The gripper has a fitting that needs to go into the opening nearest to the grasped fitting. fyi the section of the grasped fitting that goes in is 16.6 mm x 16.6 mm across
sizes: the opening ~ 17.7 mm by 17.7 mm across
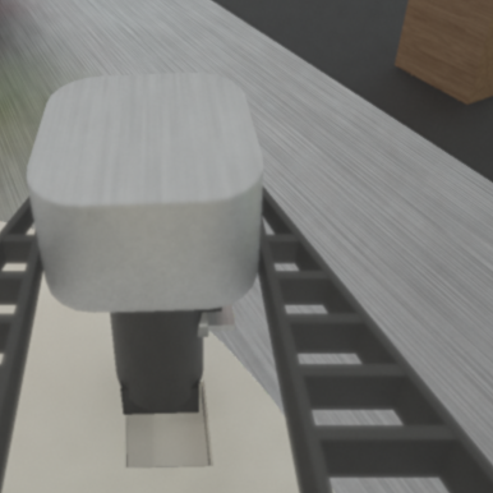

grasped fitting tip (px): [160, 378]
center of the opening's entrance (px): [166, 420]
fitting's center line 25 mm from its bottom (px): [156, 304]
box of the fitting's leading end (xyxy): [125, 345, 197, 414]
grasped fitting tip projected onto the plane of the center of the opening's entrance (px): [160, 389]
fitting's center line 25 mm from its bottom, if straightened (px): [161, 303]

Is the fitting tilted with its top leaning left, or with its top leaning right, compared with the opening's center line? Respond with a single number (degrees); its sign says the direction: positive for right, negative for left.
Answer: -3

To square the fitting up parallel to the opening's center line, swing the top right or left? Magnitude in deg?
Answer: 3 deg right

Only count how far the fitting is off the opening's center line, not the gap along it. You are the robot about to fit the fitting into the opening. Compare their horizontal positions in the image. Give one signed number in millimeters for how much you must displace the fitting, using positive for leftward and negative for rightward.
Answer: -1.5 mm

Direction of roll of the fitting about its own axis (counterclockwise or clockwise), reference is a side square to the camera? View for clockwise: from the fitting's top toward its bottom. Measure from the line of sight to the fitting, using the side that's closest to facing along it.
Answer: clockwise

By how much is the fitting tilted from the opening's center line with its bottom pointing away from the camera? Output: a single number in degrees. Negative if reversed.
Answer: 0

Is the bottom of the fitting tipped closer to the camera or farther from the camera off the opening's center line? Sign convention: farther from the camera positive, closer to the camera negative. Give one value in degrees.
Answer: 0

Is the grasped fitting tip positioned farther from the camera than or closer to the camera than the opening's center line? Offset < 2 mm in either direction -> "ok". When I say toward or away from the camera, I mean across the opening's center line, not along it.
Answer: farther
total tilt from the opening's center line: 3 deg
